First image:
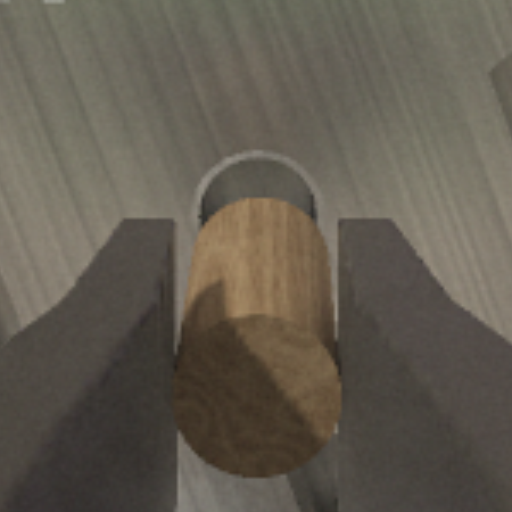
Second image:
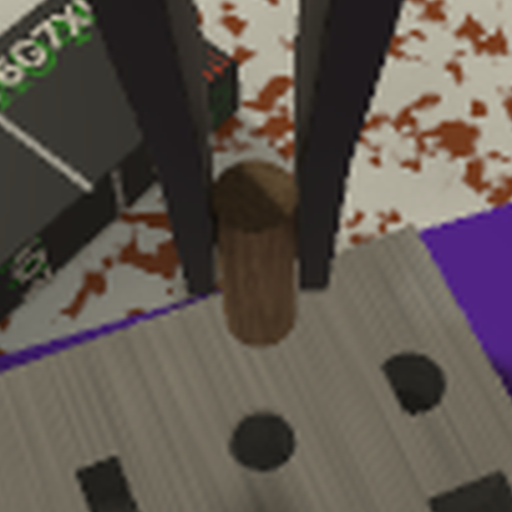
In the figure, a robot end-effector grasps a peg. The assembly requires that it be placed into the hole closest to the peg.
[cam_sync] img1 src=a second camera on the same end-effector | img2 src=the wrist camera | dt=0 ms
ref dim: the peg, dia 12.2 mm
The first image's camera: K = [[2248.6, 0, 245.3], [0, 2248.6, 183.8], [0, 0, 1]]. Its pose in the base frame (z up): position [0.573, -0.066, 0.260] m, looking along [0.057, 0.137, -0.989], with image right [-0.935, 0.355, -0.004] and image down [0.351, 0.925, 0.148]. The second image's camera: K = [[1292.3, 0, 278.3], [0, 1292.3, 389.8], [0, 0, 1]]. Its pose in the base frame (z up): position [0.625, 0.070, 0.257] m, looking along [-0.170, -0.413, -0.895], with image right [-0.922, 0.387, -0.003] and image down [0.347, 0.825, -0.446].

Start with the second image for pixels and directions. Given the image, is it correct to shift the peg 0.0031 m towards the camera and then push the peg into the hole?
Not yet. Tilt the peg's rear end 4° away from the camera, pivoting on its tip. Then make that move, and slide it straight in.
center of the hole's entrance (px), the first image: (258, 217)
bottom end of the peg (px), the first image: (260, 264)
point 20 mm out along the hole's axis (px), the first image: (258, 250)
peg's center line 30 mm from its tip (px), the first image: (257, 362)
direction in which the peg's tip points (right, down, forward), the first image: [0.01, -0.21, 0.98]
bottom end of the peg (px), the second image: (260, 315)
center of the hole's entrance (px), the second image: (263, 439)
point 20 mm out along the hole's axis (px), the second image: (261, 395)
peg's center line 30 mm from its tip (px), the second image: (255, 225)
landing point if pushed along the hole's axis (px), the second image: (263, 425)
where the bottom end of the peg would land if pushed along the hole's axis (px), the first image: (259, 189)
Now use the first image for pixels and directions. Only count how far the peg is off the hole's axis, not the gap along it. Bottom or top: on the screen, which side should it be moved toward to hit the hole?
bottom
